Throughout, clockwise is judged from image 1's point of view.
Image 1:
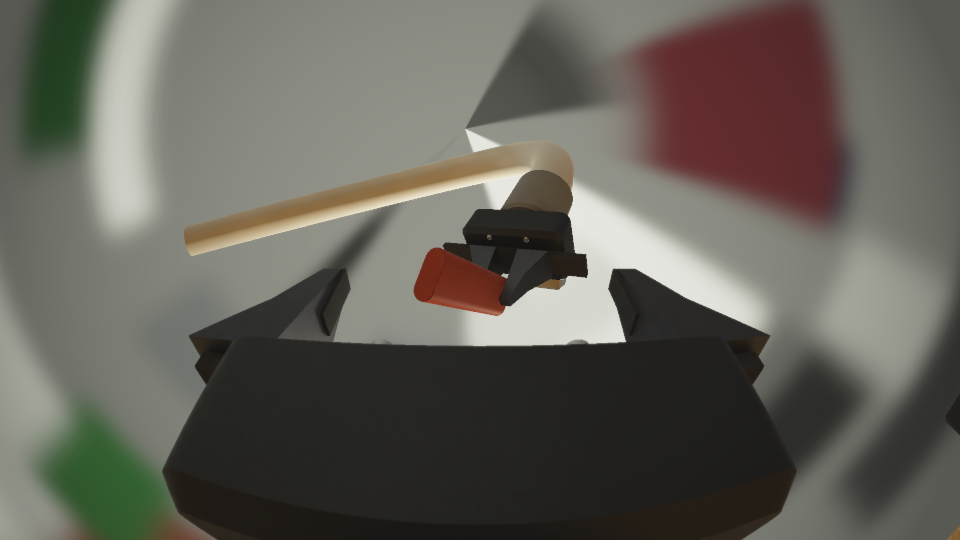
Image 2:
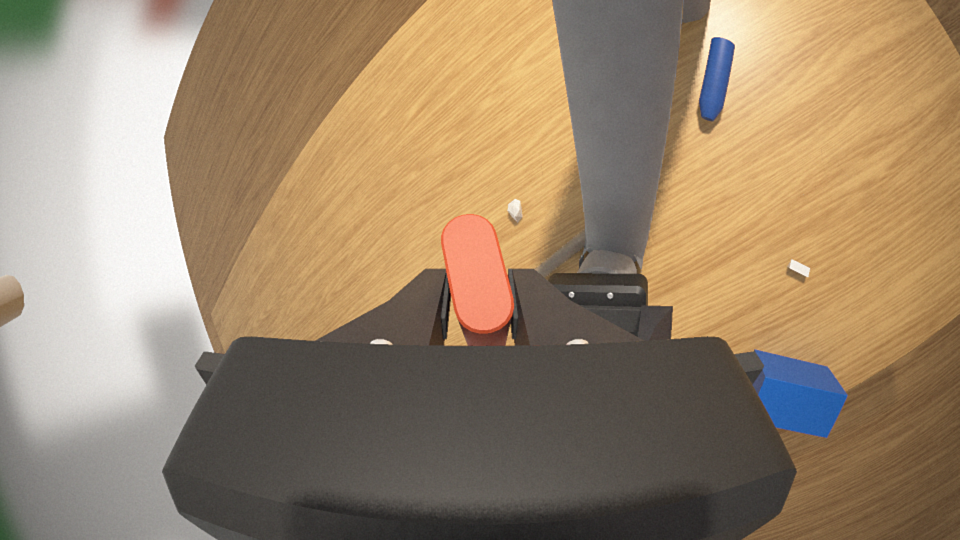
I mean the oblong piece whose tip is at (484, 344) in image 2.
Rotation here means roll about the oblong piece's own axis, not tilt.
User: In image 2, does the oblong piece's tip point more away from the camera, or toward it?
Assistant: away
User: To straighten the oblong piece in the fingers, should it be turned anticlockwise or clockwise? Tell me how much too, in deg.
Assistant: 12° anticlockwise
